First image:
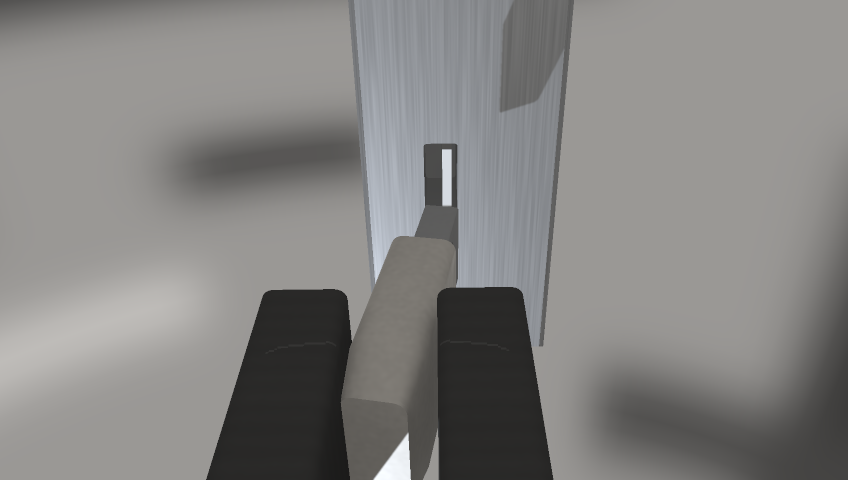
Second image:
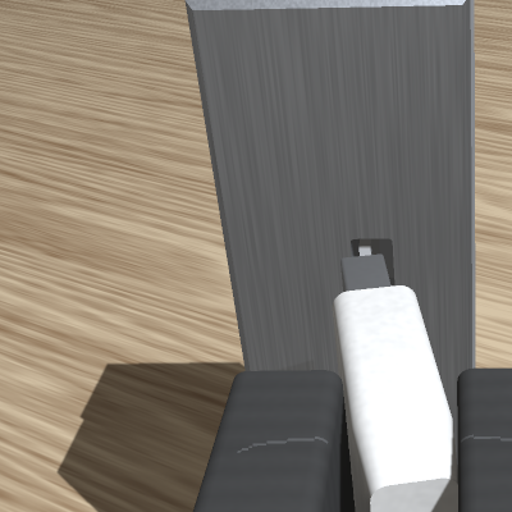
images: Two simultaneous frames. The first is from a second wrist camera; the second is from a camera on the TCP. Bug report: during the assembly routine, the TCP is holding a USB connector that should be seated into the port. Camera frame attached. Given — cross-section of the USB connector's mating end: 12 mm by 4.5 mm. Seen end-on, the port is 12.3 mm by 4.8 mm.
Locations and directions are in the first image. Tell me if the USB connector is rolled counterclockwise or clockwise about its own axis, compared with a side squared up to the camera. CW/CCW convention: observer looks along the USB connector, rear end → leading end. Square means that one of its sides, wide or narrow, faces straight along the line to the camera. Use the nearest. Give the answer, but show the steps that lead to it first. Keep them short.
Across its leading end, its midline runs from (426,240) to (458,243)
Square to the camera, that would run from (426,237) to (458,247)
So it's rolled about 14° counterclockwise
So: counterclockwise
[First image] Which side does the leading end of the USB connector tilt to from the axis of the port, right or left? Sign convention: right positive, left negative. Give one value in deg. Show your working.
Leading end at (442,242)
30 mm back along its center line: (393,403)
If it were straight, that would be at (445,404)
The difference has a component of 52.2 px left
At about 9.54 px/mm, that's 52.2 / 9.54 = 5.5 mm
Its rear end leans asin(5.5 / 30) = 11° that way, so its leading end points right
So: 11
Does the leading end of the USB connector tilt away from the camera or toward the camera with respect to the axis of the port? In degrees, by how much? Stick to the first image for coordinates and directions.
0 degrees
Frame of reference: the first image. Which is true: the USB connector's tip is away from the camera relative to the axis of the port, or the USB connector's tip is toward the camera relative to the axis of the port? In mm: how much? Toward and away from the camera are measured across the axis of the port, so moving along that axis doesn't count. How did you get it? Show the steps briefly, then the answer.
The first image: leading end at (442,242), port at (440,181)
The second image: leading end at (365,303), port at (374,284)
Let g be the gap along the axis, d the offset away from the first image's camera, and s the offset to the right in the first image
s ≈ 0.0 mm
In the first image it looks 8.3 mm out along the axis: 0.5 g + 0.87 d = 8.3
In the second image it looks 2.1 mm out along the axis: 0.52 g - 0.84 d + 0.15 s = 2.1
Solving: g = 10.1 mm, d = 3.7 mm
So: 3.7 mm away
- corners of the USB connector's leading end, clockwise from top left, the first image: (425,203), (458,206), (458,278), (427,275)
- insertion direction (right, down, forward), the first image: [0.01, -0.56, 0.83]
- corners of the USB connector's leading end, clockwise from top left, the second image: (339,257), (383,252), (389,347), (348,352)
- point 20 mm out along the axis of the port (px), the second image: (360,387)
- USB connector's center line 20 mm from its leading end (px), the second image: (389,419)
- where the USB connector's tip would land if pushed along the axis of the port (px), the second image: (371,257)
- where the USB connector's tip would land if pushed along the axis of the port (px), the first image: (441,203)
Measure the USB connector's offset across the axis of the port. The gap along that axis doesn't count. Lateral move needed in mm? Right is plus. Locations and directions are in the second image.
0.7 mm
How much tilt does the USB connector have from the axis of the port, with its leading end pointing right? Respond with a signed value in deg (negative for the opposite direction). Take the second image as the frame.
-10
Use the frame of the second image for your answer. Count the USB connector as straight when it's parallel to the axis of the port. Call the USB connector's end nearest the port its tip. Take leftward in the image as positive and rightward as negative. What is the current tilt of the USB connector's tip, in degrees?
10°
